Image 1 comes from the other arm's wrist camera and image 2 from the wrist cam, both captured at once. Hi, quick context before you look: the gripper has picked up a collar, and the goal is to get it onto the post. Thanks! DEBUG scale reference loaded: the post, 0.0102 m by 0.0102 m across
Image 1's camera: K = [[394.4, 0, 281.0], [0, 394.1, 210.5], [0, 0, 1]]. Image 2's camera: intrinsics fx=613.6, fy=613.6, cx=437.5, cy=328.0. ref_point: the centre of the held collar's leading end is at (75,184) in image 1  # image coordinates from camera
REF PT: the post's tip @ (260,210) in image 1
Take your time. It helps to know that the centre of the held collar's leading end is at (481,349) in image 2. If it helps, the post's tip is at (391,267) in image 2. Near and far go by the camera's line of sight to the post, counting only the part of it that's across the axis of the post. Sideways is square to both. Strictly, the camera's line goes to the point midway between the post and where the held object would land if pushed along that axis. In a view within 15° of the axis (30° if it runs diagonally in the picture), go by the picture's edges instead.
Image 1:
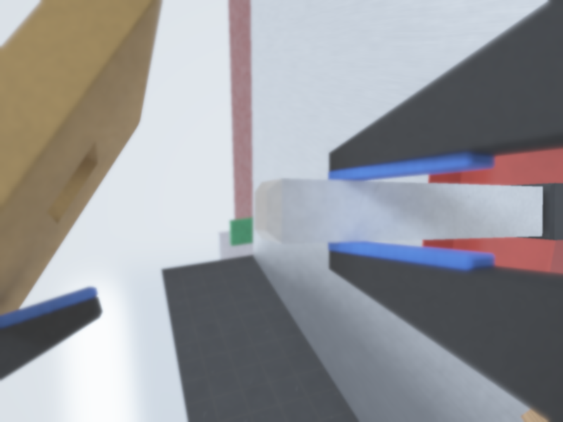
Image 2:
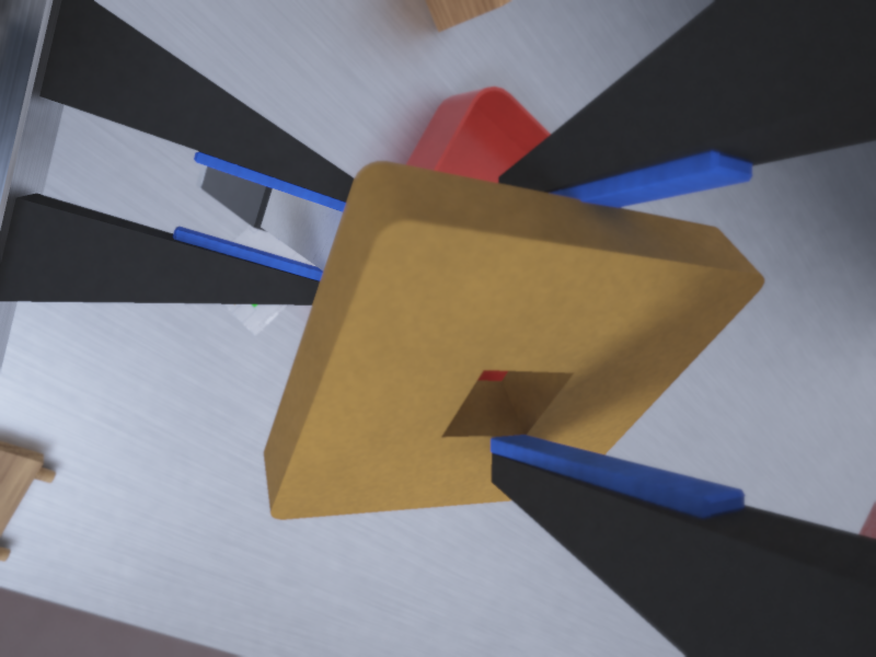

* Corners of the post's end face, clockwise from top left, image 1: (254,191), (266,190), (266,231), (254,229)
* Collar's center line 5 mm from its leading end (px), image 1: (40,166)
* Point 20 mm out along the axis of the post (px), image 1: (131,210)
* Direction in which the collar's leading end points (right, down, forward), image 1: [0.83, 0.48, 0.27]
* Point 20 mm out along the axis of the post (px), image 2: (456,301)
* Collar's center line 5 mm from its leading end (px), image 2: (496,382)
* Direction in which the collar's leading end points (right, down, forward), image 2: [-0.28, -0.72, 0.64]
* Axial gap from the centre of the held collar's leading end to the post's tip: 27.5 mm
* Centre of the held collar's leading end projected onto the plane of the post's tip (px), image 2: (387,290)
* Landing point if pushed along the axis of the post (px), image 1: (259,188)
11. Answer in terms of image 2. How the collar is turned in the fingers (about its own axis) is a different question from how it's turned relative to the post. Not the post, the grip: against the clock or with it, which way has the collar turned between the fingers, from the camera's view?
with
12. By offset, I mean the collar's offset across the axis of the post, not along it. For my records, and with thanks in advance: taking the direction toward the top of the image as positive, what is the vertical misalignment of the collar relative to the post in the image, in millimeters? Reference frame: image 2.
-3.4 mm
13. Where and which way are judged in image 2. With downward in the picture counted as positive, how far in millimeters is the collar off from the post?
+3.4 mm
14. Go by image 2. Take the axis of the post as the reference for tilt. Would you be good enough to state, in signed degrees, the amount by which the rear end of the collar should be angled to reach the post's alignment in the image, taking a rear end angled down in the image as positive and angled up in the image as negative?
-28°
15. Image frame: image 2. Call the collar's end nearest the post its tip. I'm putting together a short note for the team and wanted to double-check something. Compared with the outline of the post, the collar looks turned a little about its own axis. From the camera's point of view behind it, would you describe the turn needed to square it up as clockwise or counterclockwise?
Clockwise
